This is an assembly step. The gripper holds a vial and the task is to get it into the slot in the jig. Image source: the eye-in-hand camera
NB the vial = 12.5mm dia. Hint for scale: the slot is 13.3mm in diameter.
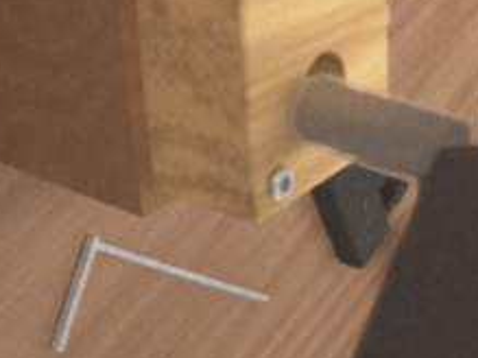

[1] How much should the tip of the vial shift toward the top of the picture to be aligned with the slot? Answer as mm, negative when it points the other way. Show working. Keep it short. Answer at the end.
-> Tip at (309, 107), slot at (324, 89)
Gap along the axis ≈ 0.6 mm
Pushed straight in, it lands at (306, 106)
Its miss has a component of 21.1 px toward the bottom of the picture
Scale that way ≈ 5.89 px/mm
Offset = 21.1 / 5.89 = 3.6 mm
=> 3.6
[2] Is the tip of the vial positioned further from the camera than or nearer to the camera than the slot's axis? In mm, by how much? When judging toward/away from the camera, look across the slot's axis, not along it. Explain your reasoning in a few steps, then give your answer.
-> Tip at (309, 107), slot at (324, 89)
Gap along the axis ≈ 0.6 mm
Pushed straight in, it lands at (306, 106)
Its miss has a component of 14.1 px nearer to the camera
Scale that way ≈ 3.27 px/mm
Offset = 14.1 / 3.27 = 4.3 mm
=> 4.3 mm nearer
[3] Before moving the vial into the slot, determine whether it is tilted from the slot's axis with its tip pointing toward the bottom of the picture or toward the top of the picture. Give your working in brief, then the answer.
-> Tip at (309, 107)
20 mm back along its center line: (410, 140)
If it were straight, that would be at (412, 130)
The difference has a component of 10.5 px toward the bottom of the picture
At about 6.32 px/mm, that's 10.5 / 6.32 = 1.7 mm
Its rear end leans asin(1.7 / 20) = 5° that way, so its tip points toward the top of the picture
=> Up
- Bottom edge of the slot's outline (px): (316, 126)
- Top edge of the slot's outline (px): (332, 51)
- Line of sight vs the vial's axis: 57°
